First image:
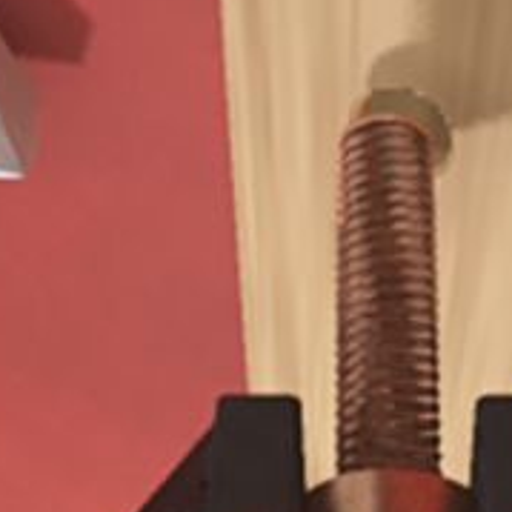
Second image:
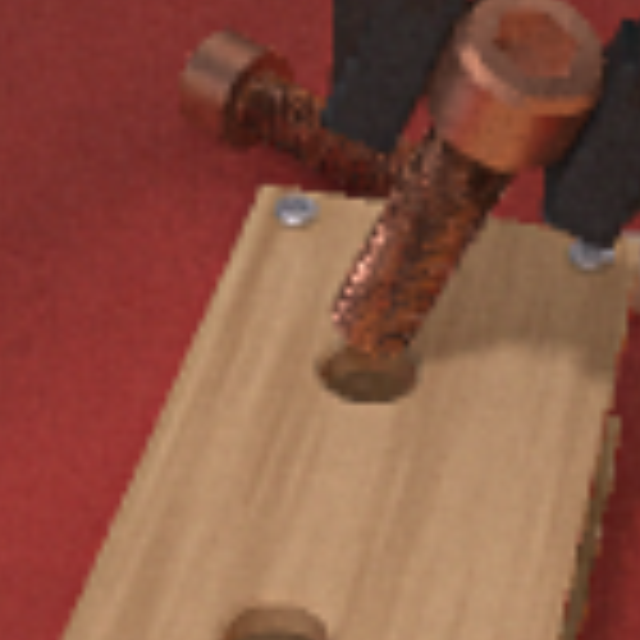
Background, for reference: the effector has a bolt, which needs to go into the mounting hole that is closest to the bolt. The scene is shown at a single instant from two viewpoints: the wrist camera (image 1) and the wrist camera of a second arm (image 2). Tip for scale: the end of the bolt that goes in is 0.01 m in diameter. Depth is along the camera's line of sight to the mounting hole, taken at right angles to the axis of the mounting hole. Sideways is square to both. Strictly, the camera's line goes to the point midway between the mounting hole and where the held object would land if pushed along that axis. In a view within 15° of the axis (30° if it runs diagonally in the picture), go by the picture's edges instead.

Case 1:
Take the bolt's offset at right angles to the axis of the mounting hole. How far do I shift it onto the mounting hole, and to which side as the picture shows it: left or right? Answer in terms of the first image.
1.2 mm to the right

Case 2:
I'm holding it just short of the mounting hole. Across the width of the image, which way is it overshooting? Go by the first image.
To the left.

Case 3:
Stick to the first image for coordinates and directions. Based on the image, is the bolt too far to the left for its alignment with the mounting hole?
Yes

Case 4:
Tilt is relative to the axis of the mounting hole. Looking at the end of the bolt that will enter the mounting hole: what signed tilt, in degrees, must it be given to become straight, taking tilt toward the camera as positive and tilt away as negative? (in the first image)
-5.8°

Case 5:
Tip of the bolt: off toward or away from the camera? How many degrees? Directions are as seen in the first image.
Toward, 5.8°

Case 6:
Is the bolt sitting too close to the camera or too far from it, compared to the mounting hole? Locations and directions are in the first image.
Too close

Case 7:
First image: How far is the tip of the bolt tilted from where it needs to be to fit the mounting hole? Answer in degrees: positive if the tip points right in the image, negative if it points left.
-23.3°
